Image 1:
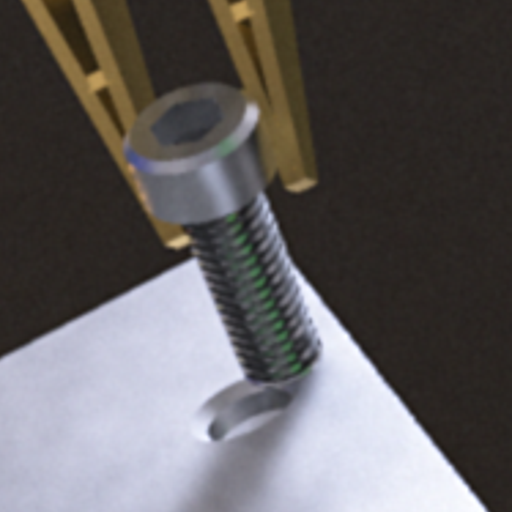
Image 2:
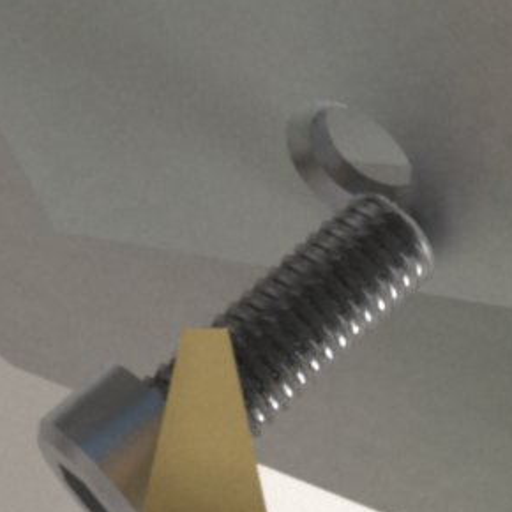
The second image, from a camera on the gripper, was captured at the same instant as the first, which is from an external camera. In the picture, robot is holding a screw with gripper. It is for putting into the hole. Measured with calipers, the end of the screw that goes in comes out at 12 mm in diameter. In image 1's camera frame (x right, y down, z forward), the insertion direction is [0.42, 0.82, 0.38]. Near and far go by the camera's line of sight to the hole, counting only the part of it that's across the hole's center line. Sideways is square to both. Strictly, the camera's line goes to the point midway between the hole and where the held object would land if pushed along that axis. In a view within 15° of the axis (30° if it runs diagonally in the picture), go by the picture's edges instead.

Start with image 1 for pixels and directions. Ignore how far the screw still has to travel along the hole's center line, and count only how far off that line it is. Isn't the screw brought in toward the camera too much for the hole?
No

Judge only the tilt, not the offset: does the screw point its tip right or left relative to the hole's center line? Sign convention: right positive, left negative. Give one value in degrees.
-3.1

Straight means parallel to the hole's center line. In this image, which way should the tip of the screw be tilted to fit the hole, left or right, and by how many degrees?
Right, 3.1 degrees

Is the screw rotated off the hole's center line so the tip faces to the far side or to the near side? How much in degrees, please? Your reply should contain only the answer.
Far side, 12.0°

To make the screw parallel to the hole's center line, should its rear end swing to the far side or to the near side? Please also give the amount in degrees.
Far side, 12.0°
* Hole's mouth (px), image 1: (244, 405)
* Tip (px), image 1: (283, 361)
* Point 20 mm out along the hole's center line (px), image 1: (184, 283)
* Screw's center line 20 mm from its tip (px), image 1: (238, 250)
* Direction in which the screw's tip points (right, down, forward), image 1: [0.33, 0.75, 0.57]
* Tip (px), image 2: (394, 234)
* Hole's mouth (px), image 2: (349, 165)
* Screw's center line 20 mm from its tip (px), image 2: (259, 355)
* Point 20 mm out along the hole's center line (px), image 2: (237, 285)
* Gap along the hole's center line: 1.3 mm
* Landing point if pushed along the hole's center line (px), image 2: (400, 226)
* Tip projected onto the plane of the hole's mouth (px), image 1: (287, 369)
